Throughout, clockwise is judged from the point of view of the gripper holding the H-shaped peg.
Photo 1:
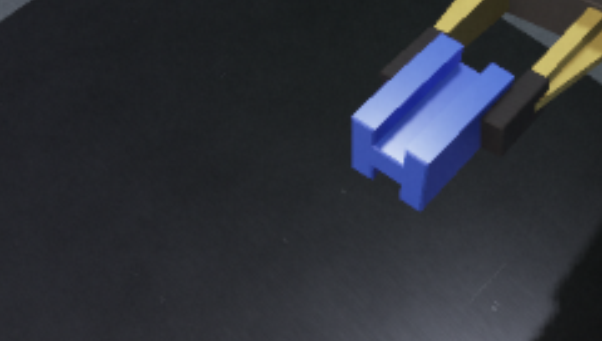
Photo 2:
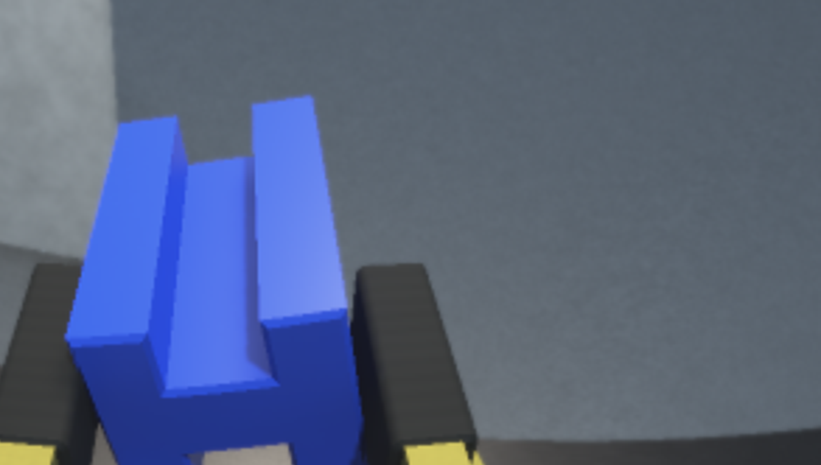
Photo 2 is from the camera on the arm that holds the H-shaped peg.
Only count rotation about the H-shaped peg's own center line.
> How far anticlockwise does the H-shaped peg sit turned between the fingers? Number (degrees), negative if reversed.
+9.9
